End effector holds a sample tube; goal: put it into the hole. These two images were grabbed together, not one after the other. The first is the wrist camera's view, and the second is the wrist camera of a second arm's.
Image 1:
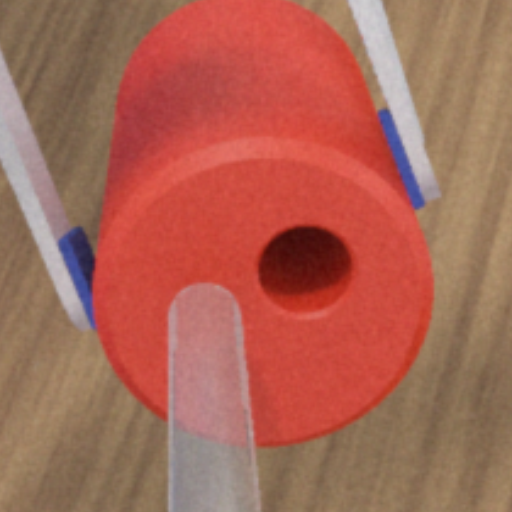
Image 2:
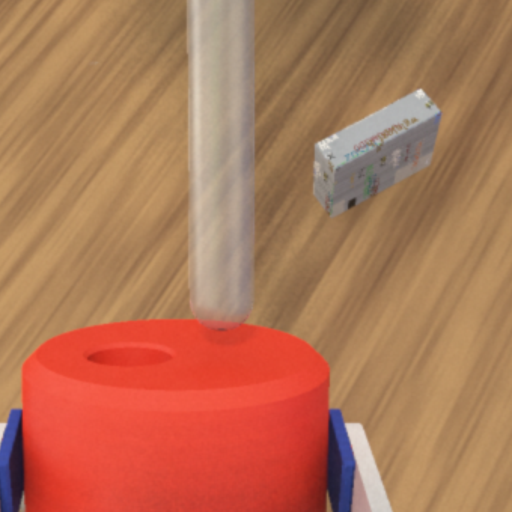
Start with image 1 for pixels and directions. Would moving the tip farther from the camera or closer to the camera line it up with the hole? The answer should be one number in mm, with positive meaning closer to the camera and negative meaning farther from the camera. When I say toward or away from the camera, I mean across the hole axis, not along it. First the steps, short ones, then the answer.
Image 1: tip at x=203, y=303, hole at x=305, y=272
Image 2: tip at x=221, y=329, hole at x=129, y=353
Let g be the gap along the axis, d the offset away from image 1's camera, and s the offset to the right in image 1
s ≈ -14.0 mm
In image 1 it looks 1.7 mm out along the axis: 0.41 g + 0.91 d + 0.07 s = 1.7
In image 2 it looks 3.3 mm out along the axis: 0.97 g + 0.24 d + 0.08 s = 3.3
Solving: g = 4.3 mm, d = 1.0 mm
Answer: +1.0

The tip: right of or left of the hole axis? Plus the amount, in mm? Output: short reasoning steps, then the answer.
Tip at x=203, y=303, hole at x=305, y=272
Gap along the axis ≈ 4.4 mm
Pushed straight in, it lands at x=203, y=290
Its miss has a component of 103.5 px left
Scale that way ≈ 7.38 px/mm
Offset = 103.5 / 7.38 = 14.0 mm
Answer: left, 14.0 mm
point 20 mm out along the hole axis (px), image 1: x=317, y=337
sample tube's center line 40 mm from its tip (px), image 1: x=212, y=459
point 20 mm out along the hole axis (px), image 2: x=128, y=222
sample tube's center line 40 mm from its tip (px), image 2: x=221, y=55
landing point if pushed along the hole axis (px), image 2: x=221, y=358

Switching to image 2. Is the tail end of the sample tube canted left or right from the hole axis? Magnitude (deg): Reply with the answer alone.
0°

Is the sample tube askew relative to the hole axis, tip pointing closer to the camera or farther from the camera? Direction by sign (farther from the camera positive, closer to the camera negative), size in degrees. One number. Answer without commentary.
0
